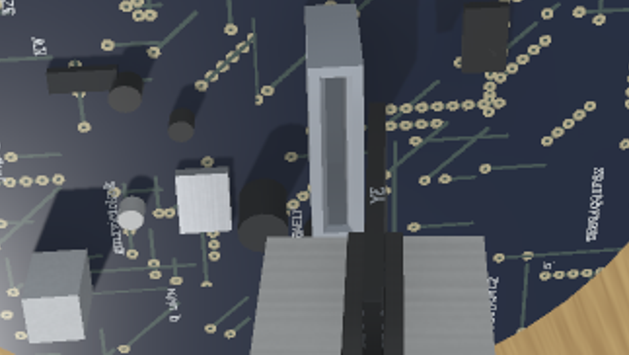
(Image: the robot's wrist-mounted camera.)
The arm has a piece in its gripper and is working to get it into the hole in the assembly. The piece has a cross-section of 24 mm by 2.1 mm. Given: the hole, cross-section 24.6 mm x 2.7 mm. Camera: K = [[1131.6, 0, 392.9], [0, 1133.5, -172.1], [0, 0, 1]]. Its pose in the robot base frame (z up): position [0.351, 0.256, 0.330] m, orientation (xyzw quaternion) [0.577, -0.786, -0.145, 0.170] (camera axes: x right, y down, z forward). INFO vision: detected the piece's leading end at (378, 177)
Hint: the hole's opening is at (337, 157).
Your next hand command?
Swing the piece's back end 6° right and 2° to the far side, pivoting on its leading end. Shift the piece 5 mm left and 2 mm to the near side. Then slide it straight in.
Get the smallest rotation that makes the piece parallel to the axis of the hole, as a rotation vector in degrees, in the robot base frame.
[5, -3, 0]
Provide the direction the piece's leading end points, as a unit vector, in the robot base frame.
[-0.06, -0.09, -0.99]
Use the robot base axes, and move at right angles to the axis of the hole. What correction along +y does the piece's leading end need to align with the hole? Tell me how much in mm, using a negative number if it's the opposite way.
4
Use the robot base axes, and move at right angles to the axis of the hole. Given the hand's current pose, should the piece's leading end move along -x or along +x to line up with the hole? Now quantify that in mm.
3 mm +x
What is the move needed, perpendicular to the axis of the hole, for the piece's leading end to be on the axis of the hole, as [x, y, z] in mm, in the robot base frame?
[3.3, 4.5, 0.0]
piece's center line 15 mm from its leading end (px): (376, 264)
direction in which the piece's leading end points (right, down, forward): [0.00, -0.40, 0.92]
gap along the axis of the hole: 2 mm
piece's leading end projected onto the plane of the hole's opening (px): (377, 165)
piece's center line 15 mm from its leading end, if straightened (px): (390, 267)
